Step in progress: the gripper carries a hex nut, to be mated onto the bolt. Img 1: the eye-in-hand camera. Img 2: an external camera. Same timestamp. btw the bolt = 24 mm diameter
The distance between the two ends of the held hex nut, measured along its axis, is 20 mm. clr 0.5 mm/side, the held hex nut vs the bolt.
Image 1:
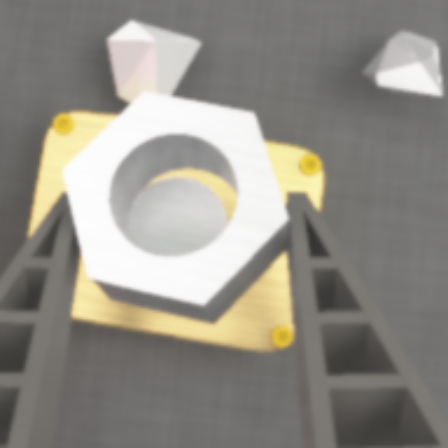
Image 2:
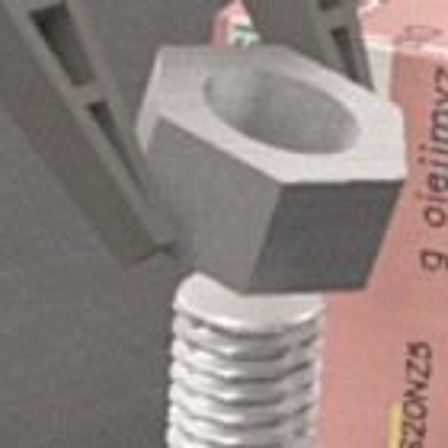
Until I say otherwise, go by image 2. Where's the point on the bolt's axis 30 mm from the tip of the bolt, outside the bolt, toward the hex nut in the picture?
(261, 111)

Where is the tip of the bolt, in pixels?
(250, 293)

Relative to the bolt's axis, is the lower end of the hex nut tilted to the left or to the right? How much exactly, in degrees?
13.9 degrees left

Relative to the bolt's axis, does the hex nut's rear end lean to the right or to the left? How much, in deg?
13.9 degrees right

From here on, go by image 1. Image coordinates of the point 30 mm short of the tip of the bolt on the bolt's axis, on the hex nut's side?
(169, 221)

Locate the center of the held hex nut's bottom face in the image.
(186, 225)

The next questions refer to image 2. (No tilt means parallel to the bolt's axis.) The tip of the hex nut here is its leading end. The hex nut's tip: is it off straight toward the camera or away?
Away, by 6.0°.

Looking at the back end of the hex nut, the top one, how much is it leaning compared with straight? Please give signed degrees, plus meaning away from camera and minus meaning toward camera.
-6.0°

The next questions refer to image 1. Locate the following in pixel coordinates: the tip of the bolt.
(175, 228)

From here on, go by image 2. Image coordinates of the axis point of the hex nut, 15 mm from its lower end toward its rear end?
(271, 142)

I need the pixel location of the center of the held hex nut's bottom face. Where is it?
(243, 225)

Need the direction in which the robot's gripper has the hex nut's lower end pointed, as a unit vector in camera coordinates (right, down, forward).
[-0.25, 0.77, 0.59]

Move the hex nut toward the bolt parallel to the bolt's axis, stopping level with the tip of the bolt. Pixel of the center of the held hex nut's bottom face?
(239, 297)

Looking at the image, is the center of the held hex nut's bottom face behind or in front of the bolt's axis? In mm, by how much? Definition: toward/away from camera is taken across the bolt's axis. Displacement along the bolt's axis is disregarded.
2 mm in front

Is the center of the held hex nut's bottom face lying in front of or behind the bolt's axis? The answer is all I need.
In front

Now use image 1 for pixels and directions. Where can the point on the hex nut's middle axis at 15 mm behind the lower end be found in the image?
(176, 202)

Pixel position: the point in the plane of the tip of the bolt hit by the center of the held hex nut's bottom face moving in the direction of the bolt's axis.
(187, 227)

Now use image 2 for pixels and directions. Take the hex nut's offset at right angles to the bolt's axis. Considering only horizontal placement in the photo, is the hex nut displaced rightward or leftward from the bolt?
It's displaced leftward.

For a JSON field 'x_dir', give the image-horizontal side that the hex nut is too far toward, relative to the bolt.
left

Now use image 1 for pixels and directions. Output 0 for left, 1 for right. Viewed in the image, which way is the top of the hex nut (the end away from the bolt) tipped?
0

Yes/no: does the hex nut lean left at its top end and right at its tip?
yes
